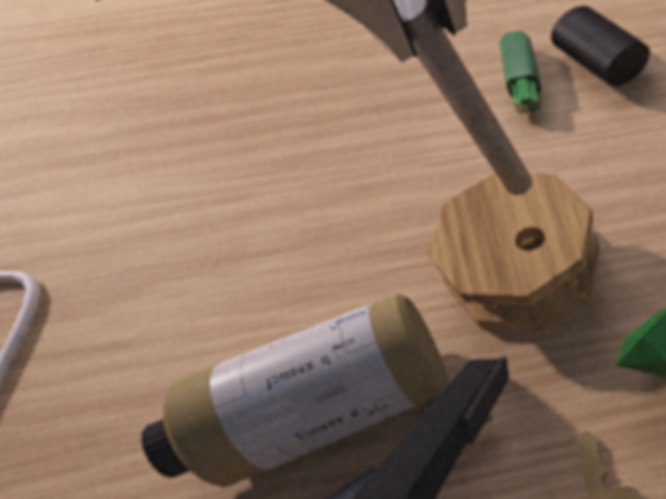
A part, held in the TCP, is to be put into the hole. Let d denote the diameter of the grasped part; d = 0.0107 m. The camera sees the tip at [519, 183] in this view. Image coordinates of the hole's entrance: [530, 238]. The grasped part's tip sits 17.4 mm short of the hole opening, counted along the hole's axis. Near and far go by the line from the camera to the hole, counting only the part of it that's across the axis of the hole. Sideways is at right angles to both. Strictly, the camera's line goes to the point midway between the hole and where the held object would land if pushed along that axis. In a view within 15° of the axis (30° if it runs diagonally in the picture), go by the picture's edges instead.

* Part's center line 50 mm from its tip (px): [459, 89]
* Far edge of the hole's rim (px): [526, 227]
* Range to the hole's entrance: 26.5 cm
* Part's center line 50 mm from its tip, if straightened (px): [480, 75]
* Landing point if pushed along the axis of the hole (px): [529, 213]
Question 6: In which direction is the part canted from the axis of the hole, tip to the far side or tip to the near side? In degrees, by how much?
Far side, 3°
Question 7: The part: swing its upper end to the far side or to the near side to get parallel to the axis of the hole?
Far side
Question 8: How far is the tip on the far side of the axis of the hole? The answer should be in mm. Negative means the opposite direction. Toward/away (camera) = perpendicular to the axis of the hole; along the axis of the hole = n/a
+12.5
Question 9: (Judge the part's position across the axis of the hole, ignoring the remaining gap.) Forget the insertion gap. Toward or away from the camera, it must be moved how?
Toward the camera
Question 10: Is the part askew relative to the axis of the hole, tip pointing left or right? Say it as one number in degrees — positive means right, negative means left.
+9
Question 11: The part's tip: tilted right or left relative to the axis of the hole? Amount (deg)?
Right, 9°
